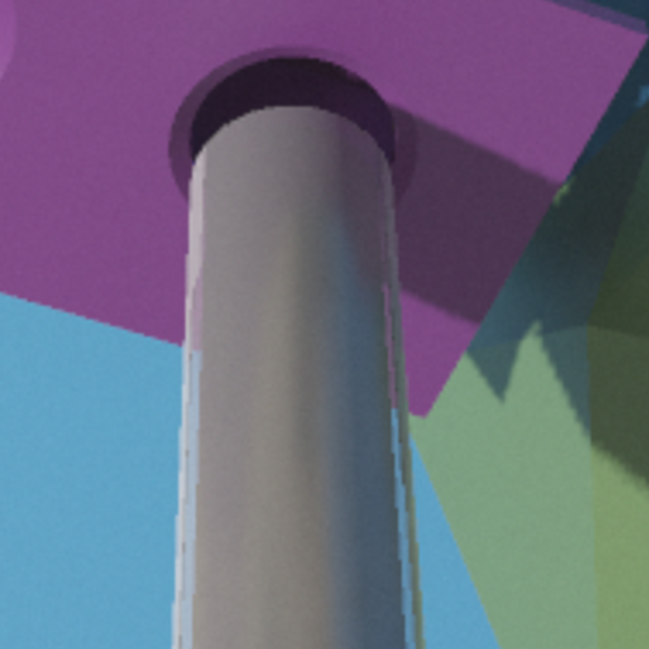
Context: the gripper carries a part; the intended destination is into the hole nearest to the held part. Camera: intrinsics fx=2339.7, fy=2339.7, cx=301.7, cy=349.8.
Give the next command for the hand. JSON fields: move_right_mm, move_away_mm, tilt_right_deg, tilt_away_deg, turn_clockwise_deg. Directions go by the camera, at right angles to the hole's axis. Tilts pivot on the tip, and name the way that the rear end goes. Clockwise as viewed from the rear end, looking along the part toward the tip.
{"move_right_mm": 0.2, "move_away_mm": 0.0, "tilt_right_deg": 0, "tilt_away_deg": 0, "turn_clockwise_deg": 0}
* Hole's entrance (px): (293, 151)
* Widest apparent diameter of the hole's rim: 208 px
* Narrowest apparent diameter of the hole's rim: 169 px
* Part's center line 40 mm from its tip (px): (297, 554)
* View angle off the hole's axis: 35 degrees
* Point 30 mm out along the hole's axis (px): (297, 408)
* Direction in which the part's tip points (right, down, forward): [-0.01, -0.64, 0.76]
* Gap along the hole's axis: 4 mm
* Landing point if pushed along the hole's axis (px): (290, 151)
